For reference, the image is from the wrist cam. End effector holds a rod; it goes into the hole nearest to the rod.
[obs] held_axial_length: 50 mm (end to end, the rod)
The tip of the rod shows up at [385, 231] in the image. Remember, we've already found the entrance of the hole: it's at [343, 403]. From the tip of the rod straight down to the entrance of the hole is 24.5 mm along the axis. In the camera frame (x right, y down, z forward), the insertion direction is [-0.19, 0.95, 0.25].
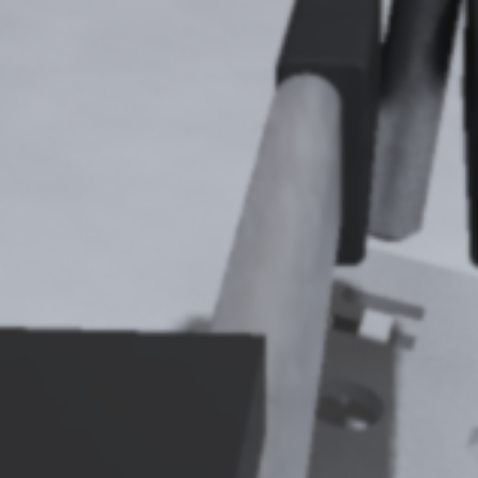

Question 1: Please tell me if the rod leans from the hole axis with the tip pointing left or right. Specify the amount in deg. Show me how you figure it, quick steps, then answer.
Tip at [385, 231]
20 mm back along its center line: [413, 76]
If it were straight, that would be at [418, 79]
The difference has a component of 5.2 px left
At about 8.52 px/mm, that's 5.2 / 8.52 = 0.6 mm
Its tail end leans asin(0.6 / 20) = 2° that way, so its tip points right
Answer: 2° right

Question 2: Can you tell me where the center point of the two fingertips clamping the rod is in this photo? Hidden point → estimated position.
[423, 14]

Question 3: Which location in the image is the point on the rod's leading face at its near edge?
[383, 241]

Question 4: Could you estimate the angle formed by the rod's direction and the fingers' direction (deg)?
91

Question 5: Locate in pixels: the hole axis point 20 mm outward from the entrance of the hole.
[373, 261]

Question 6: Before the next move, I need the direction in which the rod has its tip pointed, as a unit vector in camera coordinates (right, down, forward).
[-0.16, 0.96, 0.23]

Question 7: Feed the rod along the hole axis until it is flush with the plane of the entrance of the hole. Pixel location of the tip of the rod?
[349, 406]

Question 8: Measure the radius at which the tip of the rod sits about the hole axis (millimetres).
0.9
